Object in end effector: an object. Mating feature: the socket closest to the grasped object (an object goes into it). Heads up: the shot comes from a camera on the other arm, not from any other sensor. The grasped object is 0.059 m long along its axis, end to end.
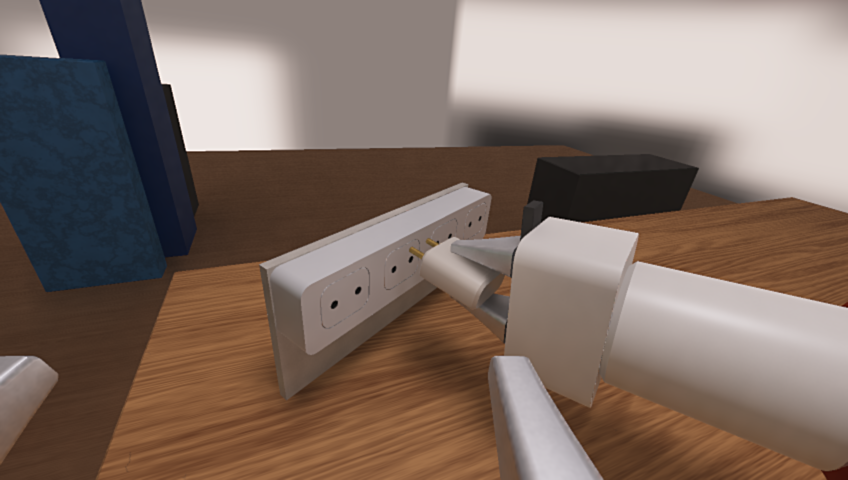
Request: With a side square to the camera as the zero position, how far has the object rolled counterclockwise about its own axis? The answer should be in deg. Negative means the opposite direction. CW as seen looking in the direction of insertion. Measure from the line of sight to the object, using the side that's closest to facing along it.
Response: +36

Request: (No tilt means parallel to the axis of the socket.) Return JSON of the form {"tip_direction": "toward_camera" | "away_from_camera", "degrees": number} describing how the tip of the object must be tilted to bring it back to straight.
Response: {"tip_direction": "away_from_camera", "degrees": 4}

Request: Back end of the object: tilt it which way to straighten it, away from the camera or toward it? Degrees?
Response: Toward the camera, 4°

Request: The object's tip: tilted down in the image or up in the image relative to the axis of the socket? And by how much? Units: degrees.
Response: 7 deg up

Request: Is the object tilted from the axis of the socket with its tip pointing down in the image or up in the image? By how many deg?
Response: 7 deg up

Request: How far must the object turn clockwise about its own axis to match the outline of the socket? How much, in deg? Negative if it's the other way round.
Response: -1

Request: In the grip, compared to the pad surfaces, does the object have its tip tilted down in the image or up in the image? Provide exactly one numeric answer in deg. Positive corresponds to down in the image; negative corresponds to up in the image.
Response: -15

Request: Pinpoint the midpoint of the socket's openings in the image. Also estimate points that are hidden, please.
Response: [402, 264]

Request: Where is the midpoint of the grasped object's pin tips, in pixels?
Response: [419, 244]

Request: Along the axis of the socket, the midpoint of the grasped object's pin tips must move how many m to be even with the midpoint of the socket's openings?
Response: 0.0084 m
